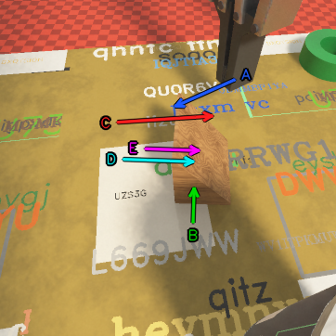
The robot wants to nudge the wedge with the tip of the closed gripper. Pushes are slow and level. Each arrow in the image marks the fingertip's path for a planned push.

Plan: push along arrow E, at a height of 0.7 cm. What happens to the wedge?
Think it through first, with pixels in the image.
The push goes from (145, 148) to (198, 150).
In the image, it goes mostly right.
The center of mass is at (196, 156). Projected to the push's height, it's at (195, 165).
The push's line passes above the center of mass.
Pushing right, above the center of mass, turns it clockwise.
Answer: It slides, and turns clockwise by about 45° (seen from above).
